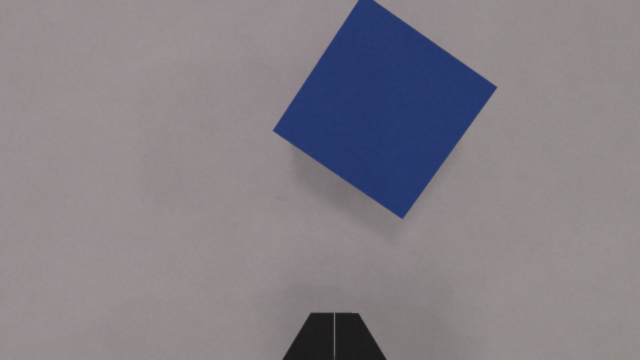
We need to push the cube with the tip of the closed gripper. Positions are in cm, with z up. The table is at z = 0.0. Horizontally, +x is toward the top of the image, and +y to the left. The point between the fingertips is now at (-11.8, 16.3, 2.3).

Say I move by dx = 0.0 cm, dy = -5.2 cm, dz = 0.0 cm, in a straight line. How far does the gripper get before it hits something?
All the way

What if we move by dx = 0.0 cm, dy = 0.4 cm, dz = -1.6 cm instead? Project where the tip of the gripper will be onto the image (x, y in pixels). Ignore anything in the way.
(322, 298)
